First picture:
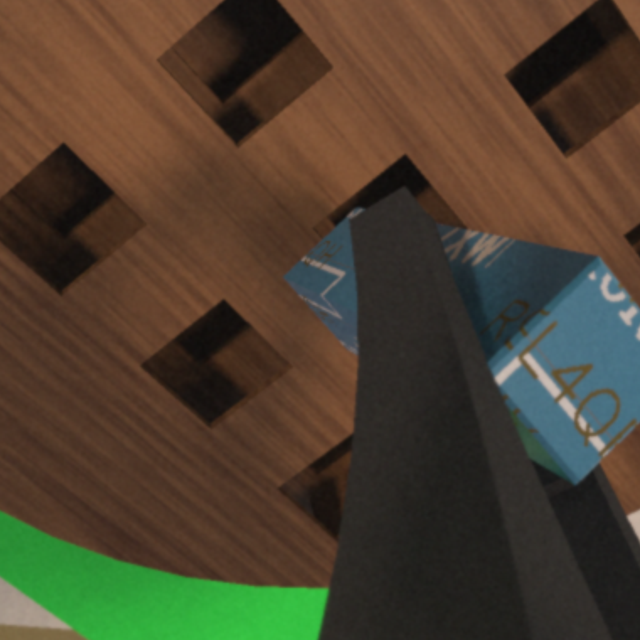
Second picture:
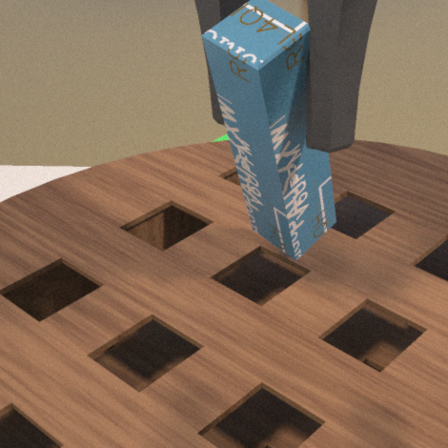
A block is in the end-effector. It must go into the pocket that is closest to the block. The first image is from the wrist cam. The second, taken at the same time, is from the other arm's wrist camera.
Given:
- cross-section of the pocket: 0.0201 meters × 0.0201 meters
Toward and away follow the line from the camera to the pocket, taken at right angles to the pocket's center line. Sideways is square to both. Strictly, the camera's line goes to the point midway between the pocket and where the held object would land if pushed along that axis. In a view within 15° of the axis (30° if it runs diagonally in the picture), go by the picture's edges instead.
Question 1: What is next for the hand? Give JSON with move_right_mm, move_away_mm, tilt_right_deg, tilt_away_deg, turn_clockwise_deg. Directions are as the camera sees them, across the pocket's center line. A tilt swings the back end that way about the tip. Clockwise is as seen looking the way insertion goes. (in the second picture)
{"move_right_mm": -10.2, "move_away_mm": -2.2, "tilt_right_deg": 5, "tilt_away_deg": 21, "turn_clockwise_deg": -2}
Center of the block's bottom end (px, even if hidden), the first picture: [350, 278]
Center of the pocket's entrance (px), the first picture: [392, 229]
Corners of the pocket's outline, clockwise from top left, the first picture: [311, 227], [405, 153], [471, 231], [379, 301]
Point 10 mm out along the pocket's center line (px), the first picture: [407, 256]
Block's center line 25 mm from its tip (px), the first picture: [410, 302]
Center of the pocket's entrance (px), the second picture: [260, 274]
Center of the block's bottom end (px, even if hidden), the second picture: [294, 226]
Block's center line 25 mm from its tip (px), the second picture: [284, 169]
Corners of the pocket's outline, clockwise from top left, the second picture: [209, 277], [260, 245], [311, 270], [261, 306]
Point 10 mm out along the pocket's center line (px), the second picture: [258, 245]
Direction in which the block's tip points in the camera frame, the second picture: [0.02, 0.58, 0.81]
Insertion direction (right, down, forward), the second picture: [-0.02, 0.84, 0.55]
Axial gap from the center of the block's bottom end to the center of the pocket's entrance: 13.7 mm
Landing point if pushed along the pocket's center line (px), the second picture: [296, 266]
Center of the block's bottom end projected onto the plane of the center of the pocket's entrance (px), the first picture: [333, 241]

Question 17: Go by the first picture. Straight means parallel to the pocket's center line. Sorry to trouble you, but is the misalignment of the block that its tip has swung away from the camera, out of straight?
Yes

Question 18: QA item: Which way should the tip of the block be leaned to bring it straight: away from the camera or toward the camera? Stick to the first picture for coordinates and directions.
The tip should be leaned 15.2° toward the camera.

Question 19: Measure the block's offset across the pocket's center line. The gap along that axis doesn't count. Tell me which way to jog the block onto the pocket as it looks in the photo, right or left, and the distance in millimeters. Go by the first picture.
Right, 9.9 millimeters
